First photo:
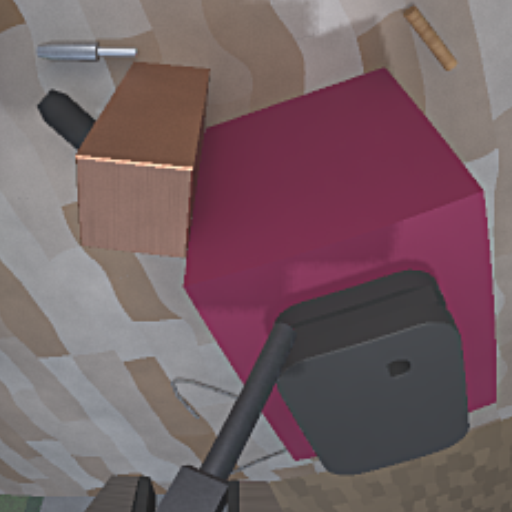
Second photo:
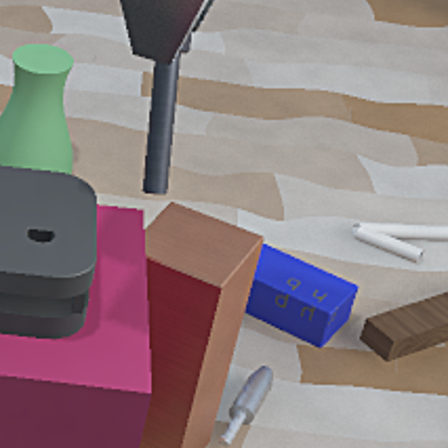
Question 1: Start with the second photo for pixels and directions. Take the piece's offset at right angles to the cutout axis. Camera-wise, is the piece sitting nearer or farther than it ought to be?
farther

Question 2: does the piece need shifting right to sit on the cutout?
no

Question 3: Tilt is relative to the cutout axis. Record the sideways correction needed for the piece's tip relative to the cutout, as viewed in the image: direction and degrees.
Left, 5°

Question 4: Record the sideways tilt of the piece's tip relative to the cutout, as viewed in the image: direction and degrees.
Right, 5°

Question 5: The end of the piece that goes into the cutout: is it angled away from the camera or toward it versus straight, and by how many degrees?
Toward the camera, 27°
